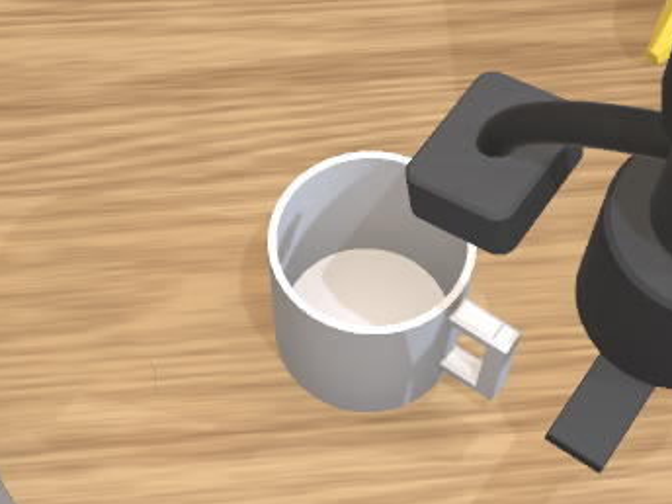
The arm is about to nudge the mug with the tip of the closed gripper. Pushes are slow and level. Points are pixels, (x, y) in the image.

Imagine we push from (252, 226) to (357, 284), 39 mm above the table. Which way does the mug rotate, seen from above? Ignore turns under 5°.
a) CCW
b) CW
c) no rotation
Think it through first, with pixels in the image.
In the image, it goes mostly right.
The center of mass is at (379, 299).
The push's line passes through the center of mass.
Pushing right, through the center of mass, slides it with almost no turn.
Answer: c
